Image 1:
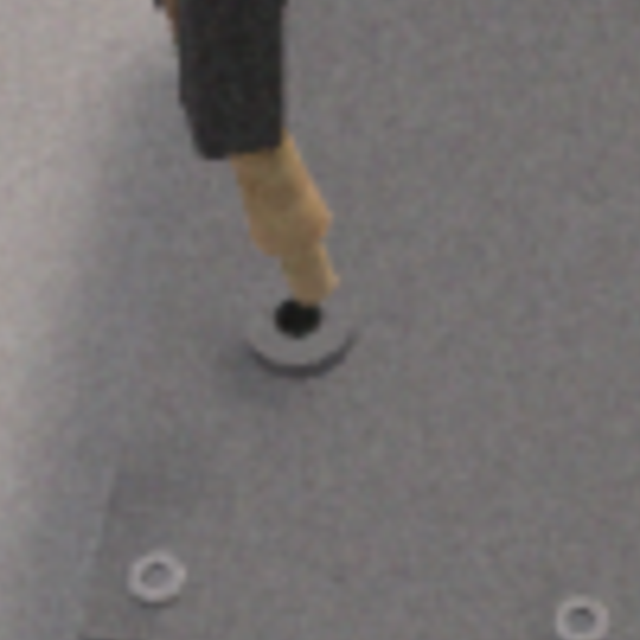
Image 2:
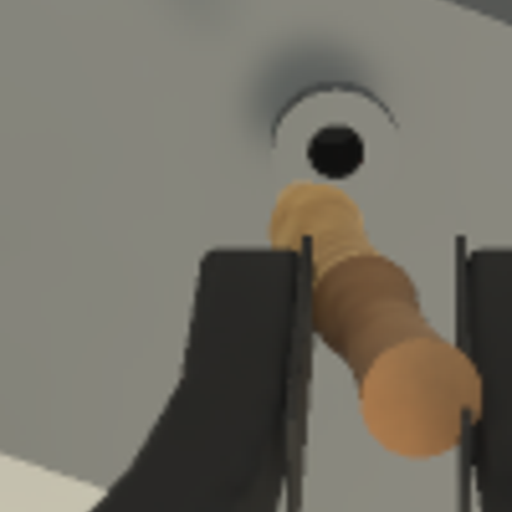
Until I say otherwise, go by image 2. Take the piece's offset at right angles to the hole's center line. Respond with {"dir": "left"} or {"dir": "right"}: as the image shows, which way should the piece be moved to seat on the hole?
{"dir": "right"}
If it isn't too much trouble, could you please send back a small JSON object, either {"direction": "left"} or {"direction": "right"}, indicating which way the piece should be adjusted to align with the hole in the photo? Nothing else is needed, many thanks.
{"direction": "right"}
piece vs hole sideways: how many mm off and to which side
3 mm, left
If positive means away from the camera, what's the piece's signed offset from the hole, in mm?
+1 mm
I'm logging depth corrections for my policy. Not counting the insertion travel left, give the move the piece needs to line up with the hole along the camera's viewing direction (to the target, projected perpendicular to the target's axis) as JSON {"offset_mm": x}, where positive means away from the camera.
{"offset_mm": -1}
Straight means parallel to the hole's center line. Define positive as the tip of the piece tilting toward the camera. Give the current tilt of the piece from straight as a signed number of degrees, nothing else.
-7
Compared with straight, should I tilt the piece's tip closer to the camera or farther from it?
Closer to the camera.
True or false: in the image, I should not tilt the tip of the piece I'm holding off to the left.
True
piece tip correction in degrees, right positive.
6
